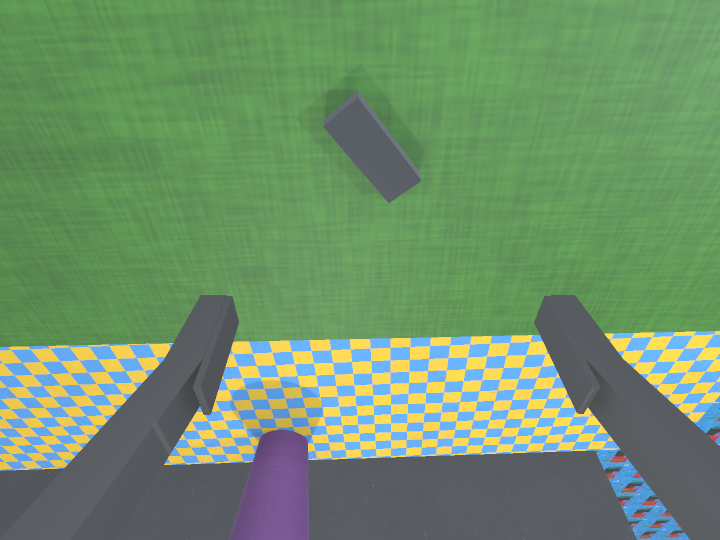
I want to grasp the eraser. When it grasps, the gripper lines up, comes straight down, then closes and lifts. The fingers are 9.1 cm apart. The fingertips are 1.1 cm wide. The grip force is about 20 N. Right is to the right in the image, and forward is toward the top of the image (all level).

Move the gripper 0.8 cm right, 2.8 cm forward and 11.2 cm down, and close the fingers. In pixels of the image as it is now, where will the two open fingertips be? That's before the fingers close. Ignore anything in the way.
(296, 100) and (489, 101)

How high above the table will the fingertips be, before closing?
0.8 cm

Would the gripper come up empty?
Yes.

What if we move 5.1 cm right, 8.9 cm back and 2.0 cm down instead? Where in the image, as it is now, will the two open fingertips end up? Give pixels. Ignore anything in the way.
(389, 413) and (580, 412)

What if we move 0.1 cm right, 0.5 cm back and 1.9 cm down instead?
(253, 279) and (517, 279)

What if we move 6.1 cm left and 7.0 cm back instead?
(118, 434) and (343, 433)

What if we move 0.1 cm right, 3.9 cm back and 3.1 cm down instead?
(273, 324) and (490, 324)

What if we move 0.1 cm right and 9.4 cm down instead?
(283, 172) and (472, 172)

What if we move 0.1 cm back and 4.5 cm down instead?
(263, 228) and (497, 229)

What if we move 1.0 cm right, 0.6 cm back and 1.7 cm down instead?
(280, 287) and (546, 288)
